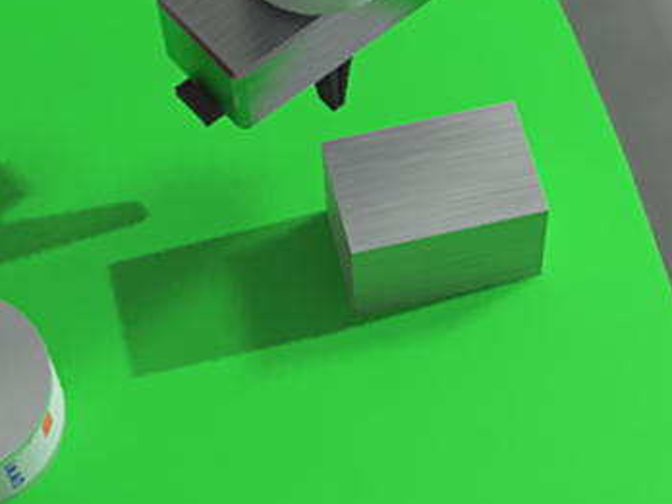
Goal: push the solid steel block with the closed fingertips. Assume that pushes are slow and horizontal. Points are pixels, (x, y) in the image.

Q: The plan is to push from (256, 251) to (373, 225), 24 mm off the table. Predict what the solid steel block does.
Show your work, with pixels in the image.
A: In the image, it goes mostly right.
The center of mass is at (433, 209).
The push's line passes through the center of mass.
Pushing right, through the center of mass, slides it with almost no turn.
Answer: It slides along with almost no turn.
